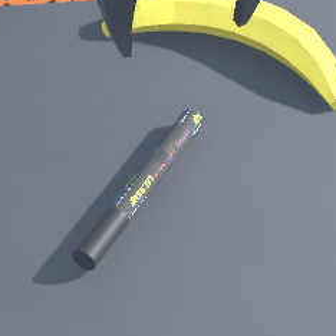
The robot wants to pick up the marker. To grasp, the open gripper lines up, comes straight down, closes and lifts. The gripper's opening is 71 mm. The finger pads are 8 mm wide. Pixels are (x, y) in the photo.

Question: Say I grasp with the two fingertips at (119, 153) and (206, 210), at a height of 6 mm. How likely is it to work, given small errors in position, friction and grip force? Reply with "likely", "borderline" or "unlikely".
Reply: likely
